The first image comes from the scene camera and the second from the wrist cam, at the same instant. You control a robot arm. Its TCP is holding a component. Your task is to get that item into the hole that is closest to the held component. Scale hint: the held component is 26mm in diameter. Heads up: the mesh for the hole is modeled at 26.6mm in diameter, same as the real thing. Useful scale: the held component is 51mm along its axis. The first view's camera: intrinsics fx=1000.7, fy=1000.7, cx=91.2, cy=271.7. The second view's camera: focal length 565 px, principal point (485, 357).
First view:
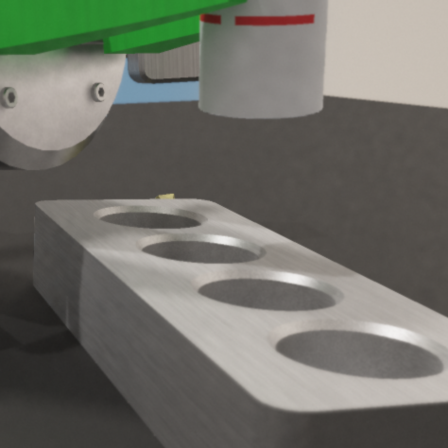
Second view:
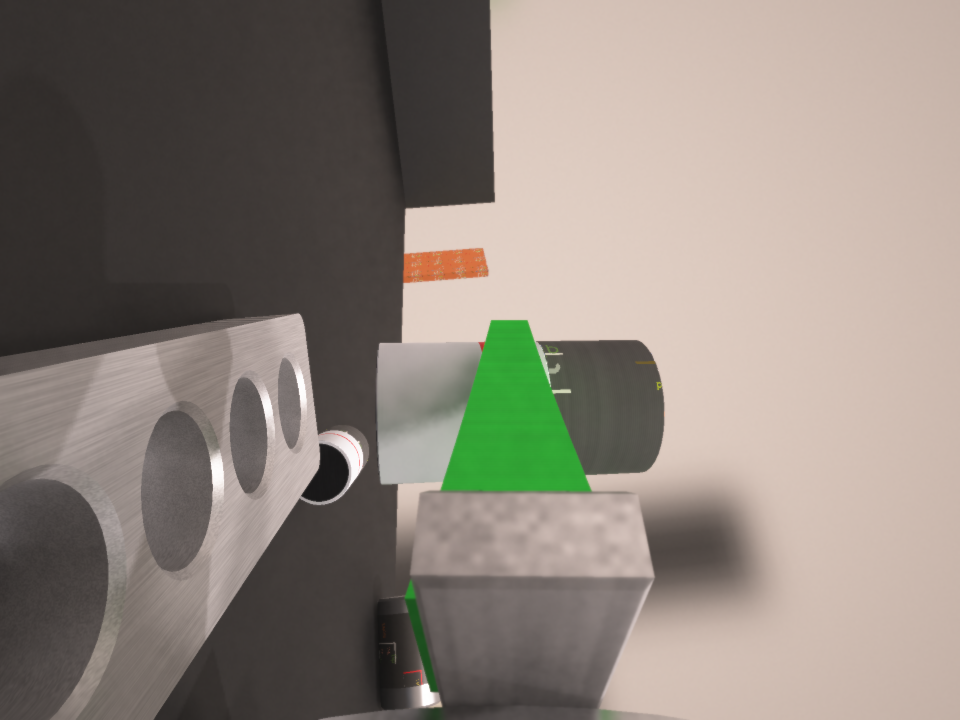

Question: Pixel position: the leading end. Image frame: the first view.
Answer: (259, 108)

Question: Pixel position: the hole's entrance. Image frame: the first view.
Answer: (200, 247)

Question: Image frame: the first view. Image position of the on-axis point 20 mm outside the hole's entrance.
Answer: (206, 159)

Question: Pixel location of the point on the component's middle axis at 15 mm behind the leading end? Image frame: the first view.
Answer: (262, 36)

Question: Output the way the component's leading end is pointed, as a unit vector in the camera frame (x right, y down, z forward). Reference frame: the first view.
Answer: [0.02, 0.94, 0.33]

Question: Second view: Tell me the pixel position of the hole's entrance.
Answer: (188, 487)

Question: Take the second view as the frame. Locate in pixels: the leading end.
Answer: (379, 413)

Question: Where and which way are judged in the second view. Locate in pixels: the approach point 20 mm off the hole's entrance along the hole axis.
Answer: (308, 475)

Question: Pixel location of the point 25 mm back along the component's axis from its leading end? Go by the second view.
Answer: (511, 409)

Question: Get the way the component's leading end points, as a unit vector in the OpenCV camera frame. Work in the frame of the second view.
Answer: [-0.99, 0.02, -0.14]

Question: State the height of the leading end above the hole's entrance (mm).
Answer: 32.1

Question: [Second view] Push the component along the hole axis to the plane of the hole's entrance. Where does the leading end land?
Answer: (201, 429)

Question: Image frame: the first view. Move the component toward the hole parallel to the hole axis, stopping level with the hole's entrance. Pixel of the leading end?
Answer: (247, 255)

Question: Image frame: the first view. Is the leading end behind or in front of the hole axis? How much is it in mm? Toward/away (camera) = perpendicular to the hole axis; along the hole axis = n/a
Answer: 3.9 mm in front

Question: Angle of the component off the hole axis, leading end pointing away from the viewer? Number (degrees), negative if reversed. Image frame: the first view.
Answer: 5

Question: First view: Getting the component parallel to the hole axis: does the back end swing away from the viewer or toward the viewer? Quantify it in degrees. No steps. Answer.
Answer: 5° away

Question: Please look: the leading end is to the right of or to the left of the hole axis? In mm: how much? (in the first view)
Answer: 10.6 mm right

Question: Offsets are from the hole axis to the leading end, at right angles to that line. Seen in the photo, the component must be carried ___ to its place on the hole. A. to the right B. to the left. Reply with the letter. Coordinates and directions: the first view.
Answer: B
